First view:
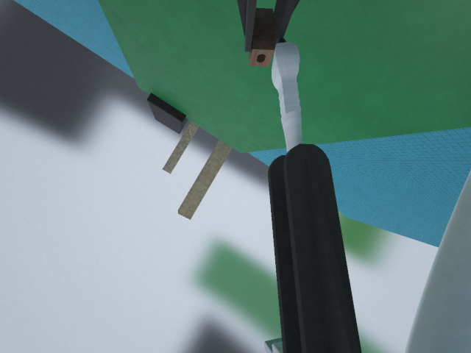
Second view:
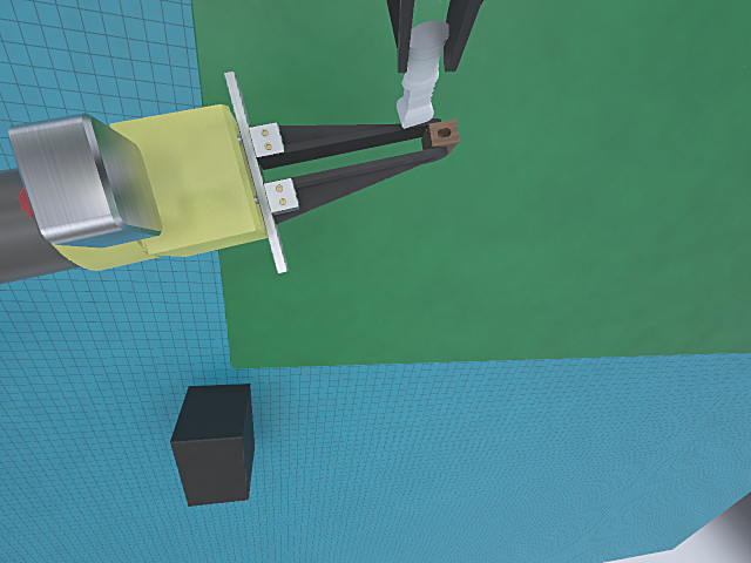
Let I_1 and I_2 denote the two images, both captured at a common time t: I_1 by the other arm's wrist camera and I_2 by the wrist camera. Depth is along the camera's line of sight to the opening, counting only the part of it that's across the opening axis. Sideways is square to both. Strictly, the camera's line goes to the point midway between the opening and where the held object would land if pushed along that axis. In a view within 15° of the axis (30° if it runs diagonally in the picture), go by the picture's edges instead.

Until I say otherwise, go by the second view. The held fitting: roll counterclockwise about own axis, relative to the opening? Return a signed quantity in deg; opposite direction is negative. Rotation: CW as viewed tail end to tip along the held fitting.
6
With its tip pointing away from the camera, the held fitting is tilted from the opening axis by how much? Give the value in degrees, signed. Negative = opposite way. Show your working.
Tip at [412, 122]
50 mm back along its center line: [420, 76]
If it were straight, that would be at [428, 82]
The difference has a component of 1.5 px farther from the camera
At about 2.17 px/mm, that's 1.5 / 2.17 = 0.7 mm
Its tail end leans asin(0.7 / 50) = 1° that way, so its tip points closer to the camera
Answer: -1
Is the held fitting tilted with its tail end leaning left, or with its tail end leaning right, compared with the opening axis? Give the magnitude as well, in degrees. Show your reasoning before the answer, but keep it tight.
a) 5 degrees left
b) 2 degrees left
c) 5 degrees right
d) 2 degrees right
Tip at [412, 122]
50 mm back along its center line: [420, 76]
If it were straight, that would be at [428, 82]
The difference has a component of 9.2 px left
At about 2.13 px/mm, that's 9.2 / 2.13 = 4.3 mm
Its tail end leans asin(4.3 / 50) = 5° that way, so its tip points right
Answer: a
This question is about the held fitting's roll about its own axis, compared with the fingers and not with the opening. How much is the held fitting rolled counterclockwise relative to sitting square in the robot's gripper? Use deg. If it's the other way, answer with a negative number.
16
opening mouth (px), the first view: [261, 58]
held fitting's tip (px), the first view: [281, 41]
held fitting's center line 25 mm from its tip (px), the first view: [286, 80]
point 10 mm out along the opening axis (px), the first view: [261, 72]
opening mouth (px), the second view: [444, 132]
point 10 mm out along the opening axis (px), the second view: [448, 126]
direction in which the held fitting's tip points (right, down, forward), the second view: [0.03, -0.02, 1.00]
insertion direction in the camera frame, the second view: [-0.04, -0.07, 1.00]
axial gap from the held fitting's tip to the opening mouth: 2.0 mm
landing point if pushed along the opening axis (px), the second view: [412, 123]
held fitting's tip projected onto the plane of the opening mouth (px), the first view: [281, 38]
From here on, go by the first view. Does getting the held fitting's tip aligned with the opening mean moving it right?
no
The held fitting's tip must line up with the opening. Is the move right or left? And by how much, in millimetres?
12.8 mm left
